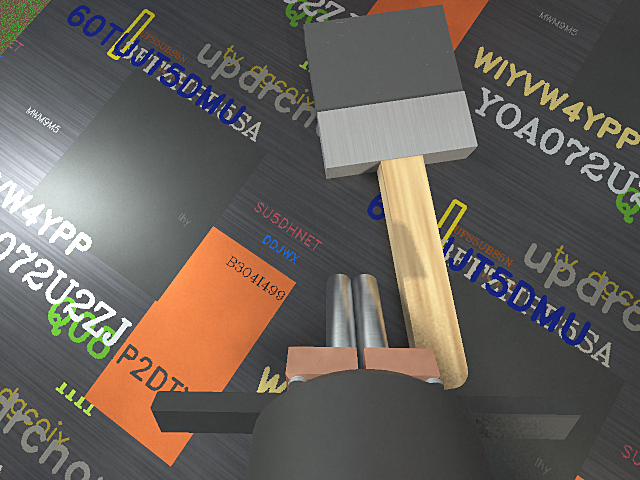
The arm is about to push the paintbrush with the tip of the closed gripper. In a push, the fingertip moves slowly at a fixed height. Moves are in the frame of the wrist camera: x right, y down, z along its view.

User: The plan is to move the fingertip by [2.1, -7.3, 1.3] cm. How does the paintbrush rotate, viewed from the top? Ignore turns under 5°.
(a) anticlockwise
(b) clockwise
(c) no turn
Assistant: c

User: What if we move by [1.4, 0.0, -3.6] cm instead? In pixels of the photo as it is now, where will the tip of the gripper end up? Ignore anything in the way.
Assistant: [406, 303]
